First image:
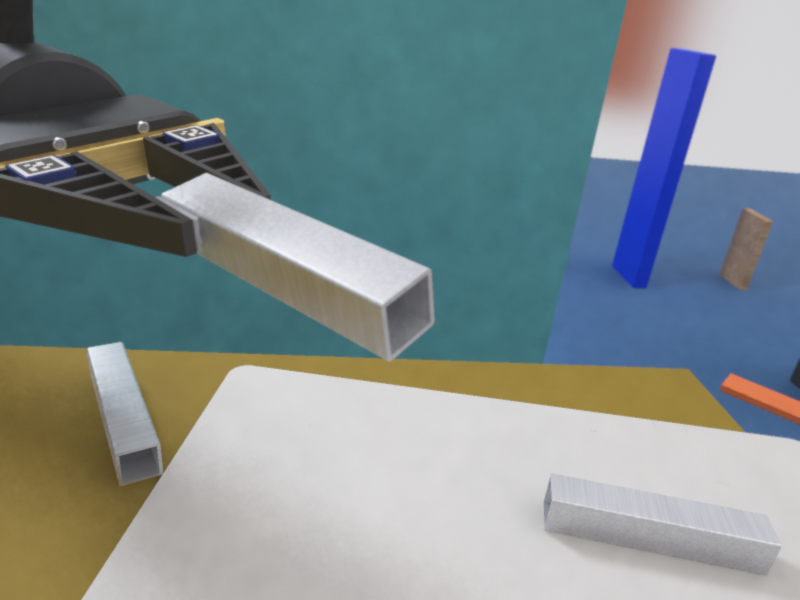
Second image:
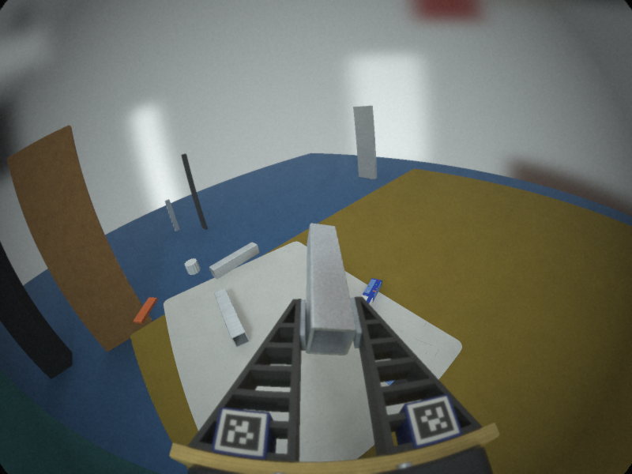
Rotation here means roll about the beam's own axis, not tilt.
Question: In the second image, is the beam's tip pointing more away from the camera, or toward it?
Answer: Away
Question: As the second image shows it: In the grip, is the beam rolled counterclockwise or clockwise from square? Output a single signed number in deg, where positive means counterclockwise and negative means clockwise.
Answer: -10
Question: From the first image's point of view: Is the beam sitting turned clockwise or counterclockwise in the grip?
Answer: Counterclockwise
